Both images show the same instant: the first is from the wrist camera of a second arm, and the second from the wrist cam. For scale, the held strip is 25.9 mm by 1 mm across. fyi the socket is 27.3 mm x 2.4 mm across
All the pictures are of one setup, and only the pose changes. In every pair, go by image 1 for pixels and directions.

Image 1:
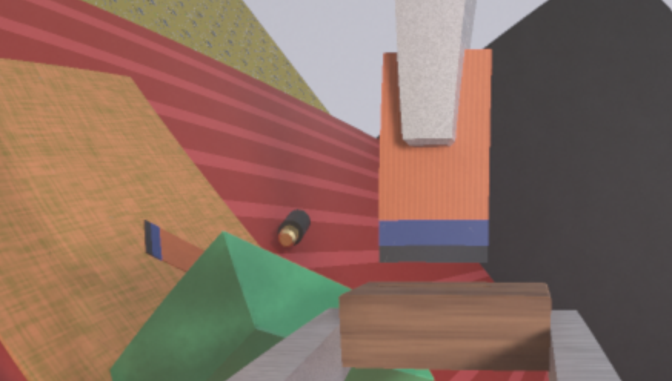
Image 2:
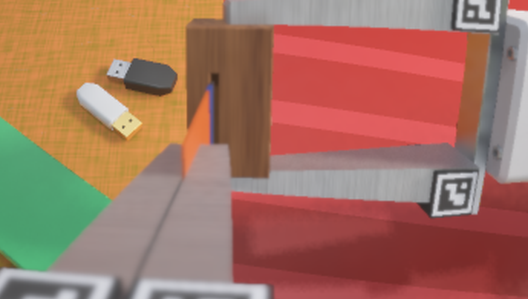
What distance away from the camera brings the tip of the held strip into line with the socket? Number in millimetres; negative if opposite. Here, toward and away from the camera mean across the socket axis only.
0.0
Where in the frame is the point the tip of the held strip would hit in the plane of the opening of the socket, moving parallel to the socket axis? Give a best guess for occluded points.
(433, 285)

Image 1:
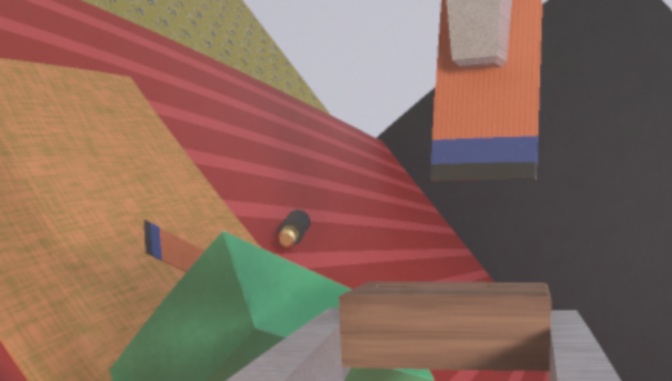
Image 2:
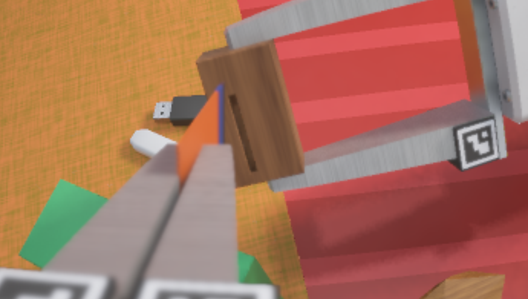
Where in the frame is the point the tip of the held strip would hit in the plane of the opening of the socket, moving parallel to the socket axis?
(481, 285)
